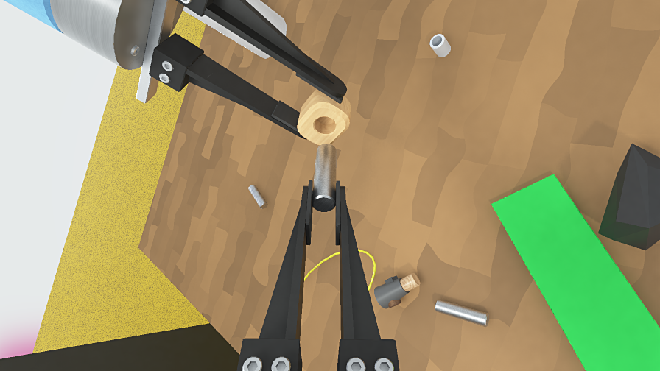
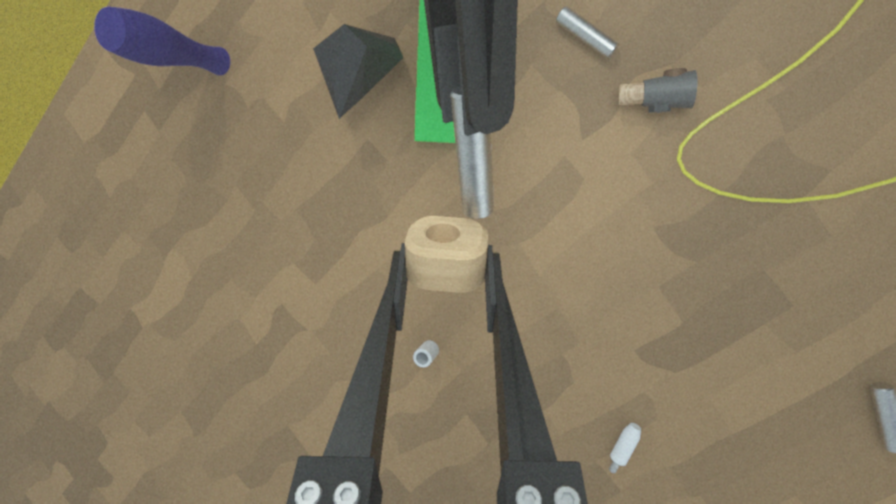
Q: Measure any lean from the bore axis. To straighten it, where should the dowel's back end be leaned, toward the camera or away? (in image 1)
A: It should be leaned away from the camera.

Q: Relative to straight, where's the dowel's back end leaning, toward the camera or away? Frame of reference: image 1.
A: It's leaning toward the camera.

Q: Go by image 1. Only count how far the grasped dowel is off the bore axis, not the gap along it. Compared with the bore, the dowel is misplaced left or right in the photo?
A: Right

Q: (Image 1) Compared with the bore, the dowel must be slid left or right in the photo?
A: Left

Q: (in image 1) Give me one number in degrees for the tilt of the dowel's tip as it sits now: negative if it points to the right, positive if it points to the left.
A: +2°

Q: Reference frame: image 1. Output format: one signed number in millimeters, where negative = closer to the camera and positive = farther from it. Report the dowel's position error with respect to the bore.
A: 14.5
